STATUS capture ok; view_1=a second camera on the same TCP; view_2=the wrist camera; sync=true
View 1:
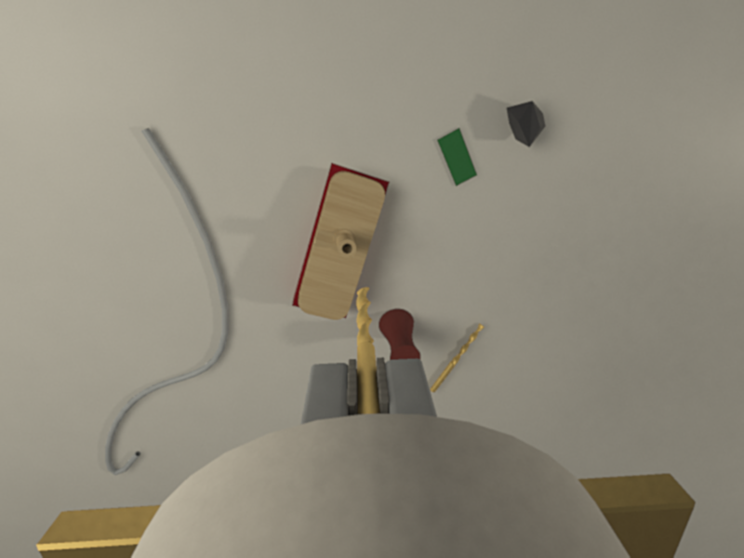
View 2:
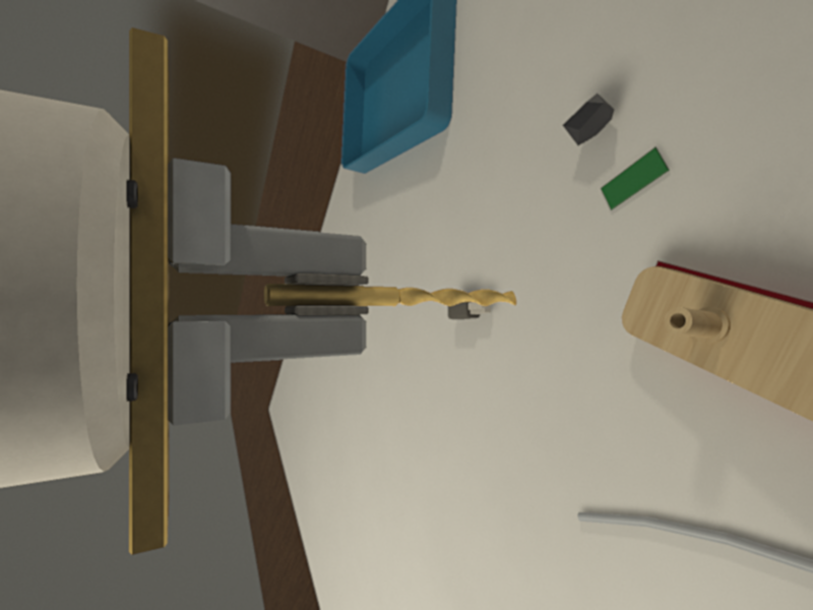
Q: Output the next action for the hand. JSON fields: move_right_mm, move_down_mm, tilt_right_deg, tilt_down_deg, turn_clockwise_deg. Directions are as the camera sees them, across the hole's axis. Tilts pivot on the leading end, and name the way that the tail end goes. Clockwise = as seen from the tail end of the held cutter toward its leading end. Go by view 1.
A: {"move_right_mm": -0.3, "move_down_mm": 2.4, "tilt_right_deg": 6, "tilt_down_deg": -4, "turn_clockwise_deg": 0}
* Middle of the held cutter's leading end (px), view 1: [363, 290]
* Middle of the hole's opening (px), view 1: [347, 248]
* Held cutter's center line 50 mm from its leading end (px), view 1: [366, 363]
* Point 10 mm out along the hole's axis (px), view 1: [348, 252]
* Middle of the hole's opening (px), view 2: [677, 320]
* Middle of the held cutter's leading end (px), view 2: [513, 298]
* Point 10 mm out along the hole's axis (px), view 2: [661, 318]
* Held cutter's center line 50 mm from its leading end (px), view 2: [370, 296]
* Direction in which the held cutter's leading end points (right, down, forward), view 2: [0.88, 0.00, 0.48]
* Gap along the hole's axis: 80.8 mm
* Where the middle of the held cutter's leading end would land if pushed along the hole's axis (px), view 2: [671, 319]
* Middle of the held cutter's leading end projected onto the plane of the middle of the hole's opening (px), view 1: [347, 244]
